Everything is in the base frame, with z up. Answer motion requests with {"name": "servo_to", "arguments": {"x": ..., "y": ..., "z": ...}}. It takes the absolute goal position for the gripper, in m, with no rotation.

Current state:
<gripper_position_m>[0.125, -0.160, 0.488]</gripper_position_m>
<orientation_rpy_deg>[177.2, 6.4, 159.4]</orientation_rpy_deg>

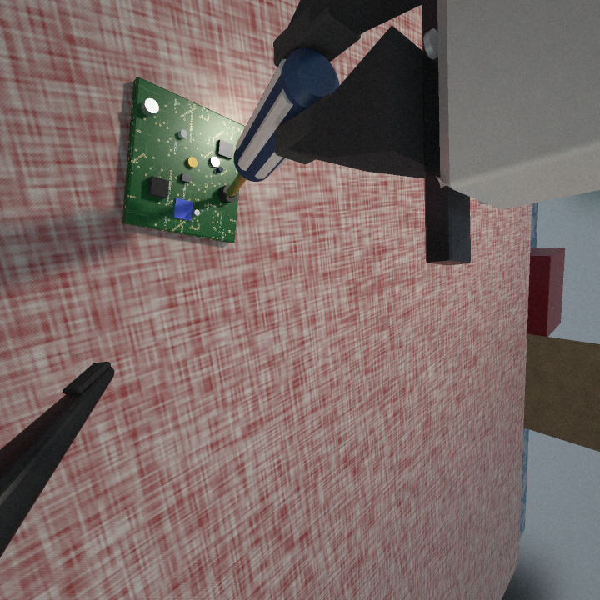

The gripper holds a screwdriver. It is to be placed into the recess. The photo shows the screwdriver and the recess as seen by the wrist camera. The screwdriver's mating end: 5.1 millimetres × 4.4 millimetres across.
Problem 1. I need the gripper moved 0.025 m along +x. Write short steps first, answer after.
Now at [0.125, -0.160, 0.488]
Move by [0.025, 0.000, 0.000]
x: 0.125 + 0.025 = 0.150
y: -0.160 + 0.000 = -0.160
z: 0.488 + 0.000 = 0.488
Answer: {"name": "servo_to", "arguments": {"x": 0.150, "y": -0.160, "z": 0.488}}
